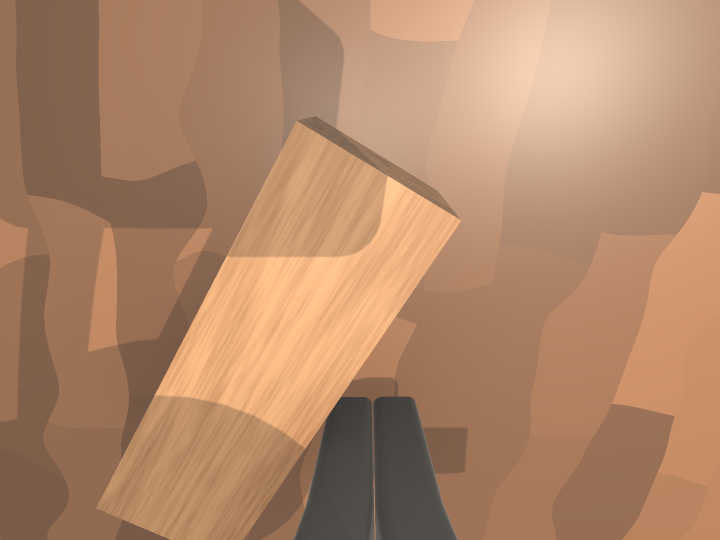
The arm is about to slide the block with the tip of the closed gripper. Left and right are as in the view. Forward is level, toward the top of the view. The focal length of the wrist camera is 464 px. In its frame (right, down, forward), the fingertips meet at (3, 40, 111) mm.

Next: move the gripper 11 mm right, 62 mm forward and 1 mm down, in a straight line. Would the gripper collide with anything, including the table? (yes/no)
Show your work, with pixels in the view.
Path of the gripper's tip: (373, 435) to (430, 174)
Height above the table: 9 mm to 8 mm
After 9 mm, a finger hits the block at (325, 418).
Answer: yes
